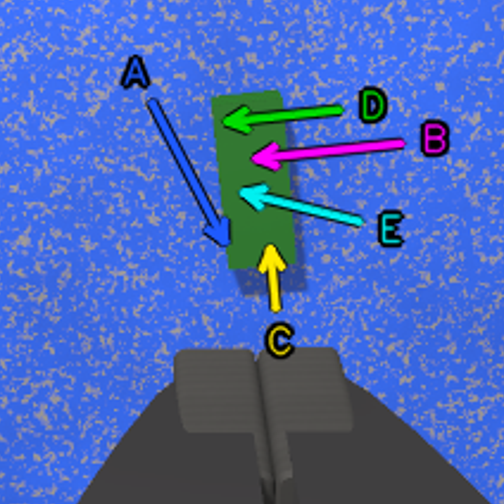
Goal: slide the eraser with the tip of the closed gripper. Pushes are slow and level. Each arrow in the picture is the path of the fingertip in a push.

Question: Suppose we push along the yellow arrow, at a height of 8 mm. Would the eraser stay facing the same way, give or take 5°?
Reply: Yes.
